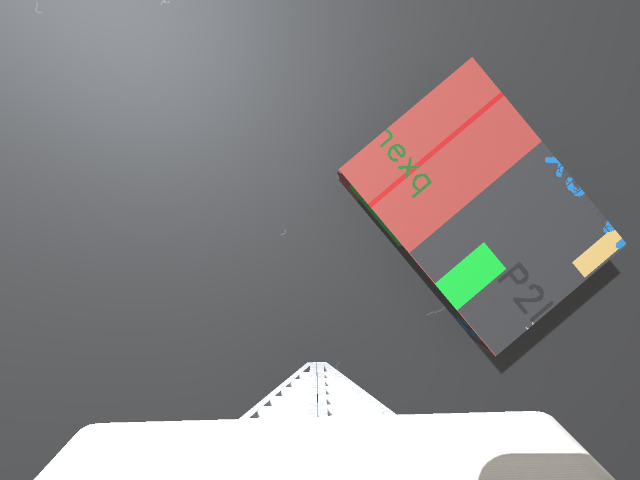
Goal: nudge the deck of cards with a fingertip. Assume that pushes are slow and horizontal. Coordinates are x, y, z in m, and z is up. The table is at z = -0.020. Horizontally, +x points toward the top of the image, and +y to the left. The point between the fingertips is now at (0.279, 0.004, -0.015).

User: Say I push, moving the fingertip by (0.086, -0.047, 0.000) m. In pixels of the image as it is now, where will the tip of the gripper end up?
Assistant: (438, 145)

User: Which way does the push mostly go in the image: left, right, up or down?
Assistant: up

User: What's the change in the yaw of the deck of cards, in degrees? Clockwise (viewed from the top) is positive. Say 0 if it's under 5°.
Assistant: 42

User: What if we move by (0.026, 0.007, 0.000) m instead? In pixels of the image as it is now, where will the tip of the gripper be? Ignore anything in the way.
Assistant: (298, 302)
